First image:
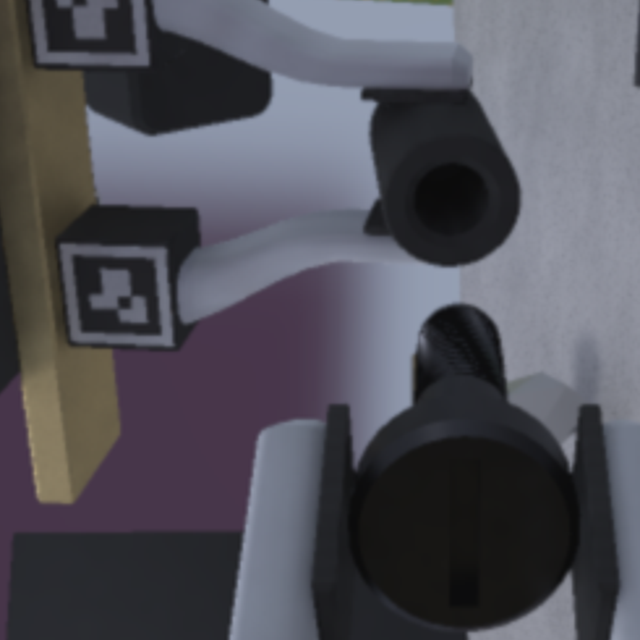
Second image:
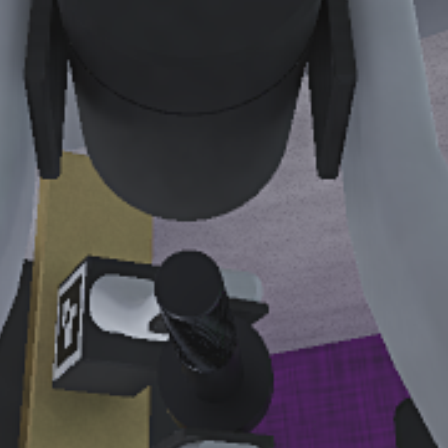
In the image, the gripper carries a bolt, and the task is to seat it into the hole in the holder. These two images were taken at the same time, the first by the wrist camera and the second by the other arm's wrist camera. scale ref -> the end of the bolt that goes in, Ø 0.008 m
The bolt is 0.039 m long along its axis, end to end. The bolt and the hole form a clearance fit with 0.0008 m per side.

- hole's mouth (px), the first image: [452, 202]
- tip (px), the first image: [458, 341]
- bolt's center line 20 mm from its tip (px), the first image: [461, 422]
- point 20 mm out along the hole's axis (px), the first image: [472, 261]
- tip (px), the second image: [188, 283]
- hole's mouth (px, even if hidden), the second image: [185, 116]
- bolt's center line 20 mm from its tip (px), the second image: [205, 339]
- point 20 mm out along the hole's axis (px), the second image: [184, 188]
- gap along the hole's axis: 41.7 mm
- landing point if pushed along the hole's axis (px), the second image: [193, 164]
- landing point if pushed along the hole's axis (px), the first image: [420, 199]

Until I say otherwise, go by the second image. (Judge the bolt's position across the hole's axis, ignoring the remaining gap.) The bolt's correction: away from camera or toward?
Away from the camera.

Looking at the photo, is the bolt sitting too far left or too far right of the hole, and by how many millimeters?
Too far right, 0.8 mm

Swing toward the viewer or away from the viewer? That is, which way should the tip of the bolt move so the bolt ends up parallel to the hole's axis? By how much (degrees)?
6° toward

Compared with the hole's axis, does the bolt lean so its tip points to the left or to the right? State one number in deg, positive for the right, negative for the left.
-7

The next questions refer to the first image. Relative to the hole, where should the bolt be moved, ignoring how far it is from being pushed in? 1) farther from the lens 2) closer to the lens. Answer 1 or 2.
1

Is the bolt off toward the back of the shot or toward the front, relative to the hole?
Toward the front
